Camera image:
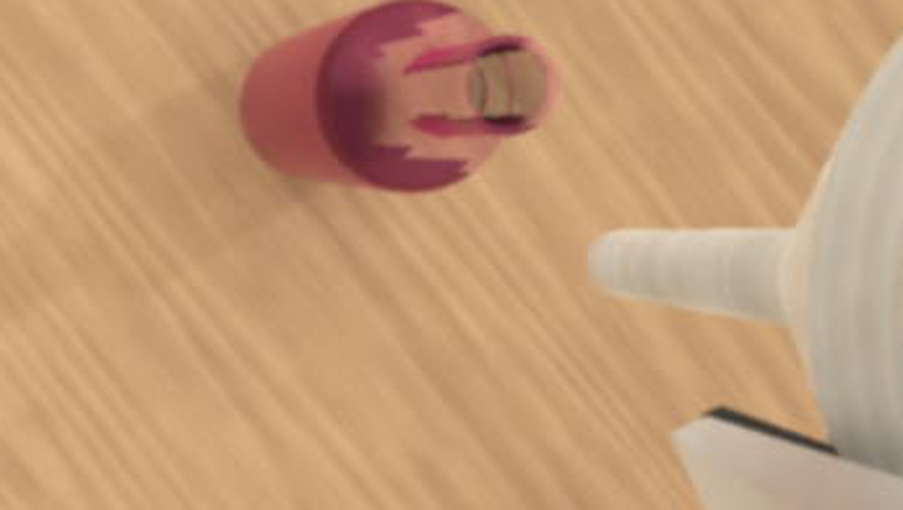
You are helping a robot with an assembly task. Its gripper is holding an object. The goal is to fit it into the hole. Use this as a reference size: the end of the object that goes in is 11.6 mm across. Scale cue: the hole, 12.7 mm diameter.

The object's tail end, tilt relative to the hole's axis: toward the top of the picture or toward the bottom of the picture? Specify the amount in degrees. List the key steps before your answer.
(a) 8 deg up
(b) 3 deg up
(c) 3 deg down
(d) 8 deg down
Tip at (618, 263)
30 mm back along its center line: (762, 275)
If it were straight, that would be at (739, 288)
The difference has a component of 14.2 px toward the top of the picture
At about 8.37 px/mm, that's 14.2 / 8.37 = 1.7 mm
Its tail end leans asin(1.7 / 30) = 3° that way, so its tip points toward the bottom of the picture
So: b
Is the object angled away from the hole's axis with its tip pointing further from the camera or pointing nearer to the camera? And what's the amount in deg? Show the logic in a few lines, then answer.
Tip at (618, 263)
30 mm back along its center line: (762, 275)
If it were straight, that would be at (739, 288)
The difference has a component of 22.4 px further from the camera
At about 8.31 px/mm, that's 22.4 / 8.31 = 2.7 mm
Its tail end leans asin(2.7 / 30) = 5° that way, so its tip points nearer to the camera
So: nearer, 5 deg
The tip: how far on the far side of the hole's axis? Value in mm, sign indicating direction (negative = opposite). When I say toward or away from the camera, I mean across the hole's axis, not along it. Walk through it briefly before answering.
Tip at (618, 263), hole at (507, 85)
Gap along the axis ≈ 8.5 mm
Pushed straight in, it lands at (590, 257)
Its miss has a component of 94.5 px further from the camera
Scale that way ≈ 6.64 px/mm
Offset = 94.5 / 6.64 = 14.2 mm
So: 14.2
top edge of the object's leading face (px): (619, 231)
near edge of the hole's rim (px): (465, 82)
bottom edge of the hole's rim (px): (504, 127)
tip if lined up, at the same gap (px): (531, 82)
